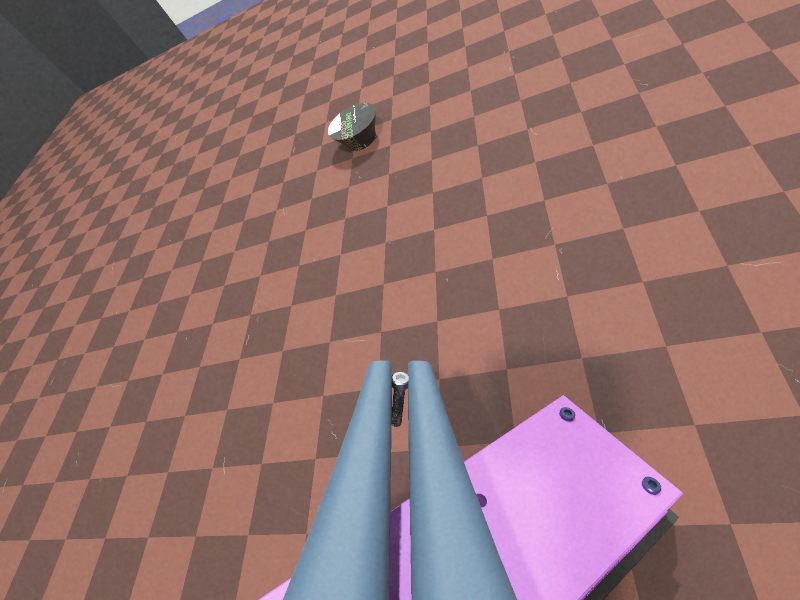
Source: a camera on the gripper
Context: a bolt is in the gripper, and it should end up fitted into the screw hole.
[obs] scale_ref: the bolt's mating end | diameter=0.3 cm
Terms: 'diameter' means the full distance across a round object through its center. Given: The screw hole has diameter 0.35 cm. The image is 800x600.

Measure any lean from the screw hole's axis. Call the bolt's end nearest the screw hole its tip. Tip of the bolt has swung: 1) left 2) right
1
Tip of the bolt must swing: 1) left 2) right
2
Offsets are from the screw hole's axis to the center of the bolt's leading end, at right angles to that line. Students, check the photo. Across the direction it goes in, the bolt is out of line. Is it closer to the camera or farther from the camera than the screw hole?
Farther
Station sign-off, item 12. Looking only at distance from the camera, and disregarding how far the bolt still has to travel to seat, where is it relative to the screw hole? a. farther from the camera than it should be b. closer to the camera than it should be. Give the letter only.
a
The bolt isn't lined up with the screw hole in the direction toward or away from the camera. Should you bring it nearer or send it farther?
Nearer
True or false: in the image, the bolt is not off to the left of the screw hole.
False
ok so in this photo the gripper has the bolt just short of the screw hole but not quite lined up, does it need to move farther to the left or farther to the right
farther to the right
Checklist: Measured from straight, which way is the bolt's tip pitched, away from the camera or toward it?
The tip is pitched 6.2° toward the camera.
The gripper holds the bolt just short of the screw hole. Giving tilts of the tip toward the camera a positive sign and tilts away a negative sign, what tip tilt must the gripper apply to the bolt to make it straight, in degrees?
-6.2°
